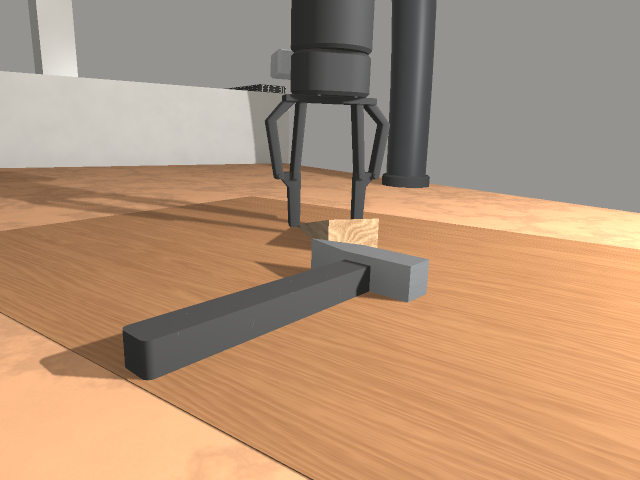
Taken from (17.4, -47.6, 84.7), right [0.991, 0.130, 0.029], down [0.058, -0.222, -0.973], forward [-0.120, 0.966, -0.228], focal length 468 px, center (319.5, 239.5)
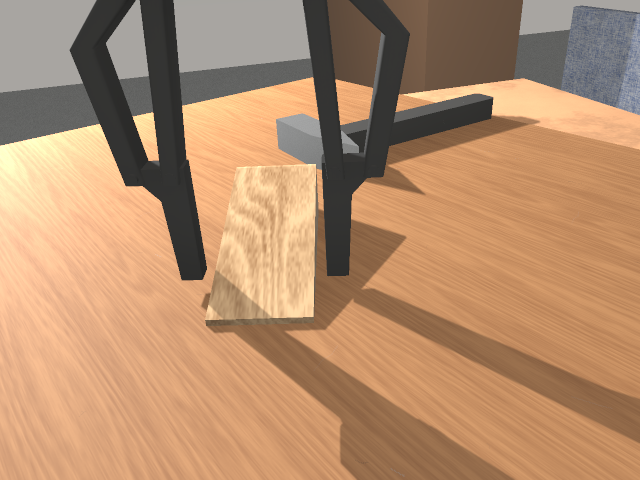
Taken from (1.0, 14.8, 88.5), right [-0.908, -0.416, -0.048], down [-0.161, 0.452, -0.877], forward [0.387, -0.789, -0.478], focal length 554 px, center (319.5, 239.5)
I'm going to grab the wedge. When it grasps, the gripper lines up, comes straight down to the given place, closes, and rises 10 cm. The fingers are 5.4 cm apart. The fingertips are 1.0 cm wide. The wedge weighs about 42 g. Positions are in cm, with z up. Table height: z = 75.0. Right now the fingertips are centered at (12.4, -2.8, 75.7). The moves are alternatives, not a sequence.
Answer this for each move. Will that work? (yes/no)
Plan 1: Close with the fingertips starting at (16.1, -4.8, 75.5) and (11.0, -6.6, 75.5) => yes
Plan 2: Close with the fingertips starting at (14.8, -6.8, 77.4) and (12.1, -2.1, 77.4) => no
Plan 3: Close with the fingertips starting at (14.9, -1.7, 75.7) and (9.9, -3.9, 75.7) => yes
